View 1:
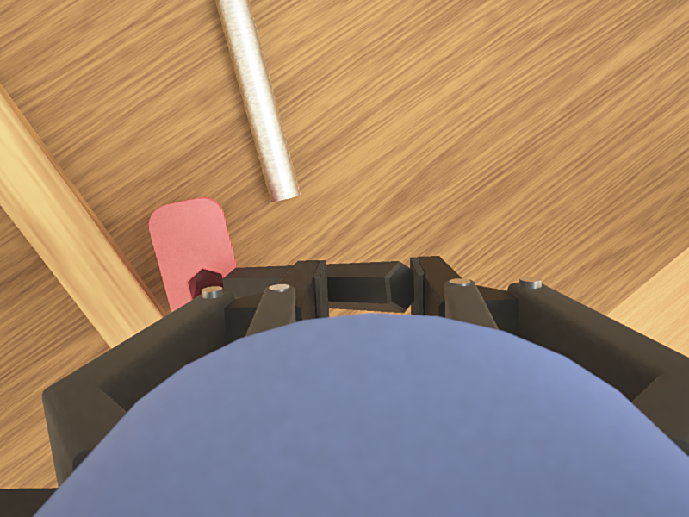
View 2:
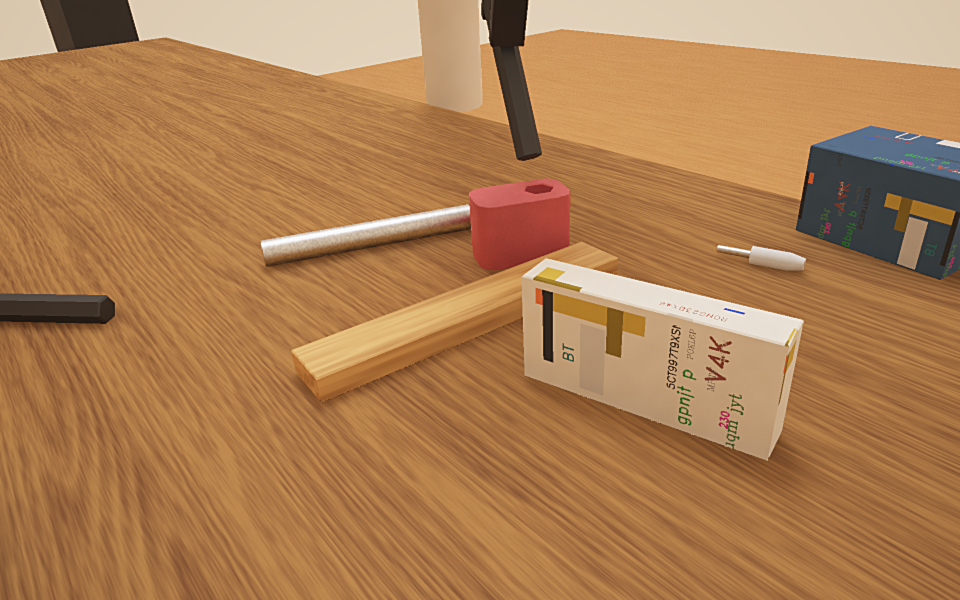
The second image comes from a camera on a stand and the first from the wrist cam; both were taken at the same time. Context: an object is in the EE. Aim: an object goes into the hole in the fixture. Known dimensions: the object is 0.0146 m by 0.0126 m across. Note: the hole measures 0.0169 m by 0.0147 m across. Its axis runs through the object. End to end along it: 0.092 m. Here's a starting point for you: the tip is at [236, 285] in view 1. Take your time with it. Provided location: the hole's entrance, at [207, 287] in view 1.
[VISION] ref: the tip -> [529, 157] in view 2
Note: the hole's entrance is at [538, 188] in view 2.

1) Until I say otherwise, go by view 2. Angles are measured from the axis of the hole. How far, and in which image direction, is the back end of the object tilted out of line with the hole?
11° to the left
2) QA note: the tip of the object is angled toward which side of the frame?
Right
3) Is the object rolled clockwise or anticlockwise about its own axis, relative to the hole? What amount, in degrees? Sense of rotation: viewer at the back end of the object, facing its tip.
clockwise, 9°
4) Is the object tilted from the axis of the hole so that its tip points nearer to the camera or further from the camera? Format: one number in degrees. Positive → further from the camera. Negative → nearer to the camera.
-27
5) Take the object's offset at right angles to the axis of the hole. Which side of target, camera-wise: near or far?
Far.
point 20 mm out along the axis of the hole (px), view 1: [205, 296]
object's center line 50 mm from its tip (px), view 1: [310, 286]
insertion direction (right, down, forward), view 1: [-0.23, -0.13, 0.96]
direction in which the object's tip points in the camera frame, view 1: [-0.66, 0.03, 0.75]
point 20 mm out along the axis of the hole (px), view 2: [537, 152]
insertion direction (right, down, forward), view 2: [0.06, 0.87, 0.48]
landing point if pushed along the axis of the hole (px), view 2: [530, 181]
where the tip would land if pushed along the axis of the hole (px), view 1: [235, 279]
